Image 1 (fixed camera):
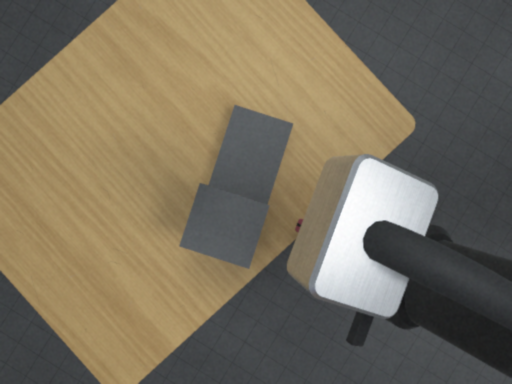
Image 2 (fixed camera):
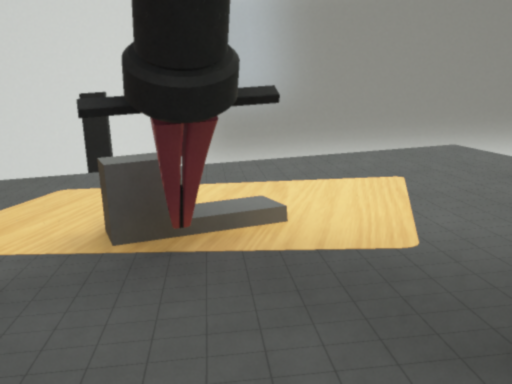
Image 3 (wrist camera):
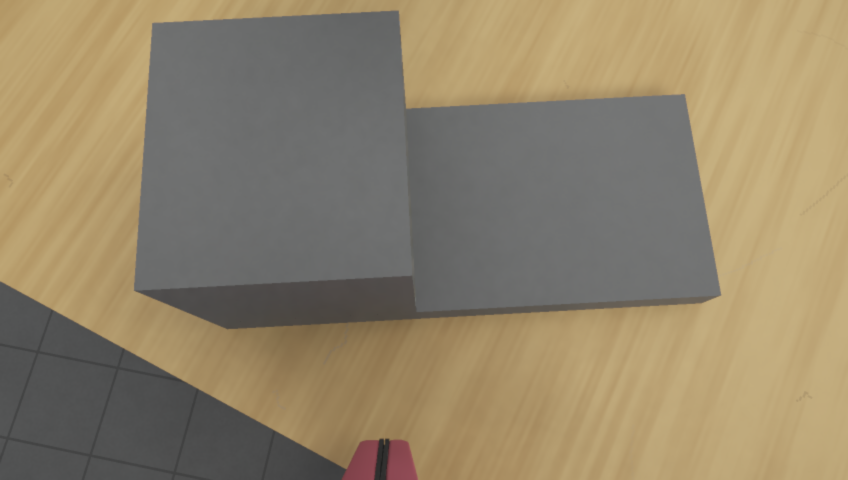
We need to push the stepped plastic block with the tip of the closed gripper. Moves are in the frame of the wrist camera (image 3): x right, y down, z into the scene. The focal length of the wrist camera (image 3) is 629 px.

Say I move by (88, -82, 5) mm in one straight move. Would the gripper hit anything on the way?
No
